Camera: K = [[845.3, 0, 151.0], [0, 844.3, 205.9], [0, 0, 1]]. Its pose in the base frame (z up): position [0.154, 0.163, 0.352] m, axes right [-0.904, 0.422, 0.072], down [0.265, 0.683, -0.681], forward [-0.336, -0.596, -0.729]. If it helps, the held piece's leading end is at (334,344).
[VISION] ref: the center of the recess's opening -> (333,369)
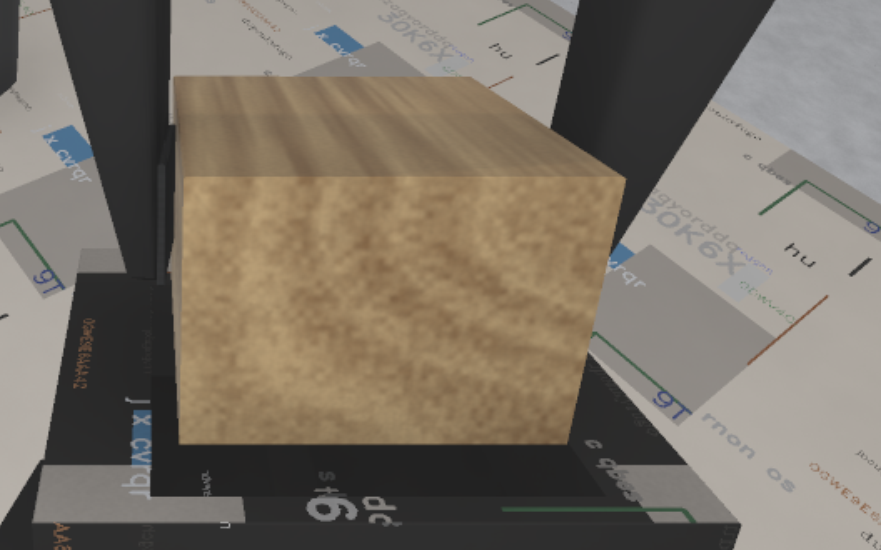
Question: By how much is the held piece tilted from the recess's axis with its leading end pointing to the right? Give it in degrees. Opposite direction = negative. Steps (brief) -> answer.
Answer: Leading end at (334,344)
30 mm back along its center line: (350,170)
If it were straight, that would be at (350,171)
The difference has a component of 0.2 px to the left
At about 6.85 px/mm, that's 0.2 / 6.85 = 0.0 mm
Its tail end leans asin(0.0 / 30) = 0° that way
So: 0

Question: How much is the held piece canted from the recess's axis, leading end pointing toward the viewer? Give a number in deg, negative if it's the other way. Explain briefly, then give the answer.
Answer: Leading end at (334,344)
30 mm back along its center line: (350,170)
If it were straight, that would be at (350,171)
The difference has a component of 0.5 px away from the viewer
At about 2.22 px/mm, that's 0.5 / 2.22 = 0.2 mm
Its tail end leans asin(0.2 / 30) = 0° that way
So: 0

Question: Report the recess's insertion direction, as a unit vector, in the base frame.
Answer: [0.12, 0.41, -0.91]

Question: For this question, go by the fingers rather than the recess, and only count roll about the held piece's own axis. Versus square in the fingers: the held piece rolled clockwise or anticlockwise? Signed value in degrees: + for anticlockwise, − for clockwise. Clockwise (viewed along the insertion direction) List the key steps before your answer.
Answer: Across its leading end, its midline runs from (174,344) to (493,344)
Square in the fingers, that would run from (175,333) to (500,355)
So it's rolled about 7° anticlockwise
So: 7

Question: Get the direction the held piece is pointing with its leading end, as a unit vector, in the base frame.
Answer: [0.12, 0.41, -0.90]

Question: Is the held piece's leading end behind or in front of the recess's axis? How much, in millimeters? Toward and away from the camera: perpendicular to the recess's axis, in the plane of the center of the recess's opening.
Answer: Behind, 3.1 mm

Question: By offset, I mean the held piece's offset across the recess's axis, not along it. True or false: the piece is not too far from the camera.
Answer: False

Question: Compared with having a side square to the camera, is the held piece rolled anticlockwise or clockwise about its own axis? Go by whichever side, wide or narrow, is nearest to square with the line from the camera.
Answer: Anticlockwise

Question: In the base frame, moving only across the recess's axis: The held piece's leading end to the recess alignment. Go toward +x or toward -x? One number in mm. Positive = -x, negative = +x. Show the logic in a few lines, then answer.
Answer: Move to the right ≈ 0.2 mm, along [-0.78, 0.61, 0.17]
Move away from the viewer ≈ -3.1 mm, along [-0.62, -0.68, -0.39]
x: 0.2 × -0.78 + -3.1 × -0.62 = 1.8 mm
So: -1.8

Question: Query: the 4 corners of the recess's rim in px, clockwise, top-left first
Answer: (150,284), (455,284), (606,496), (150,496)

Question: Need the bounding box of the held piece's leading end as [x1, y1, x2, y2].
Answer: [171, 272, 566, 445]

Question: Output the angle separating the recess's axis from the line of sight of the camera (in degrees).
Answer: 58°

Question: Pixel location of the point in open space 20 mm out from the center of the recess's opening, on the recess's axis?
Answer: (343,257)

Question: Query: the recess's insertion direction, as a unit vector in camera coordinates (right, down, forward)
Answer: [0.00, 0.93, 0.38]

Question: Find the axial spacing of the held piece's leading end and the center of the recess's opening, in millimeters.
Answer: 2.8 mm

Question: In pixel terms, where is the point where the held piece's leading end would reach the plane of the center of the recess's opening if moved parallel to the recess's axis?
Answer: (332,359)
